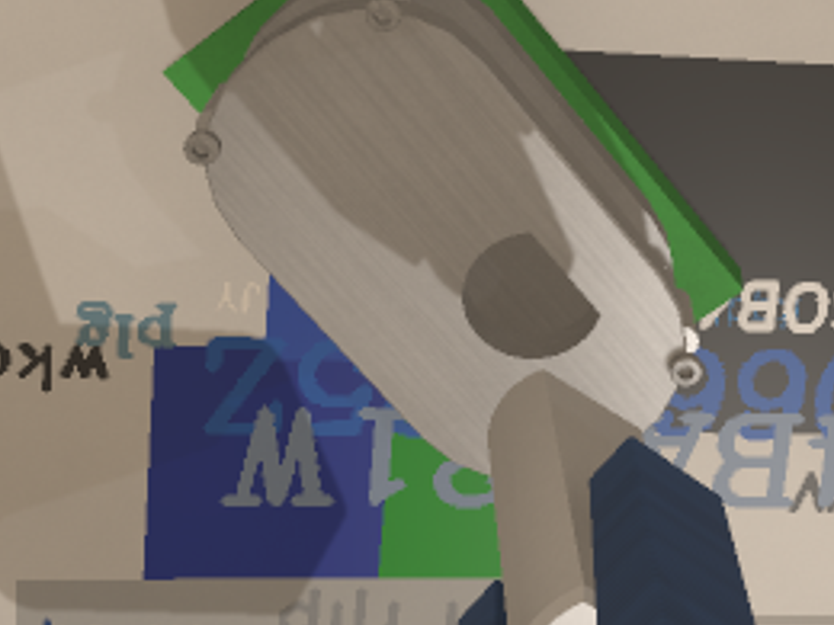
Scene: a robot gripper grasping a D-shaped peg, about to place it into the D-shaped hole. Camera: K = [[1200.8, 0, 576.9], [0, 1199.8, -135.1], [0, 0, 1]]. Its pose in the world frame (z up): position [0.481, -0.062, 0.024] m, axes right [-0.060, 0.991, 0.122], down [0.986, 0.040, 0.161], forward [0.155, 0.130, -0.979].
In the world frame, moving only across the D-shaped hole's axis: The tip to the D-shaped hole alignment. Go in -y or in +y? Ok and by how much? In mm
-y, 4.2 mm
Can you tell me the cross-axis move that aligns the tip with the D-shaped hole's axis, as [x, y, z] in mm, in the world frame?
[-6.3, -4.2, 0.1]
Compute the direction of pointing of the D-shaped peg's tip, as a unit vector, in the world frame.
[-0.06, -0.03, -1.00]
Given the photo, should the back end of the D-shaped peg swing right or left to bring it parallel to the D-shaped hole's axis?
left
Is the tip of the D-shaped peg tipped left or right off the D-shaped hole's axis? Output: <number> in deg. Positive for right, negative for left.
-7
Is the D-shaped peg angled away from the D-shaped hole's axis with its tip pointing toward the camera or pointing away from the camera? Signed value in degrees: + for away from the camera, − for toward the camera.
0
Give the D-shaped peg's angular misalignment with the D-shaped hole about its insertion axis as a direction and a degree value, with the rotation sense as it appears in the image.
anticlockwise 14 deg
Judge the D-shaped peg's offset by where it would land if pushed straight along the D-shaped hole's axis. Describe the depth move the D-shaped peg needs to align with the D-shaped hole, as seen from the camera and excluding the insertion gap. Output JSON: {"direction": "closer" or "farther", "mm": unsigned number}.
{"direction": "closer", "mm": 6.6}
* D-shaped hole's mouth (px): (533, 296)
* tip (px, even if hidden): (564, 426)
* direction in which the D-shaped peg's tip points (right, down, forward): [-0.15, -0.23, 0.96]
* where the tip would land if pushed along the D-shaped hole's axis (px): (561, 339)
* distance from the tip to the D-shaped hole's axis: 7.5 mm
